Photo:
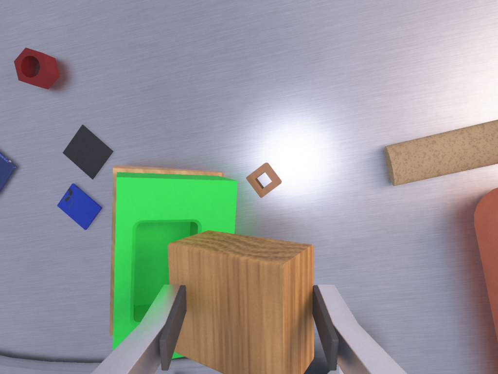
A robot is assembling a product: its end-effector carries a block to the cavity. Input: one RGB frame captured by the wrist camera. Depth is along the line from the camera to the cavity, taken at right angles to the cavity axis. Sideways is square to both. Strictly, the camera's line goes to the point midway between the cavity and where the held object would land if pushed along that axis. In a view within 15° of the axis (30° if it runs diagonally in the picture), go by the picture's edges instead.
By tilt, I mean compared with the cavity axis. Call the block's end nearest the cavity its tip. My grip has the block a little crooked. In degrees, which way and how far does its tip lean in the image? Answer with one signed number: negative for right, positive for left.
33°

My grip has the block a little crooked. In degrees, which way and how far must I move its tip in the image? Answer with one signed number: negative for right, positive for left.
-33°

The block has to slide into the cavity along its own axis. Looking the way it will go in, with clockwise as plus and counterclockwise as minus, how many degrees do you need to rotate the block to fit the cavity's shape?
+4°

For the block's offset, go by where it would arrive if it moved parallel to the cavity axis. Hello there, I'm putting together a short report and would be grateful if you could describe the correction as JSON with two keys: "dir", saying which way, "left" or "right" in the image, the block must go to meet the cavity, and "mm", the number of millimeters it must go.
{"dir": "left", "mm": 9}

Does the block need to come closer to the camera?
Yes.

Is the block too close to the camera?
No.
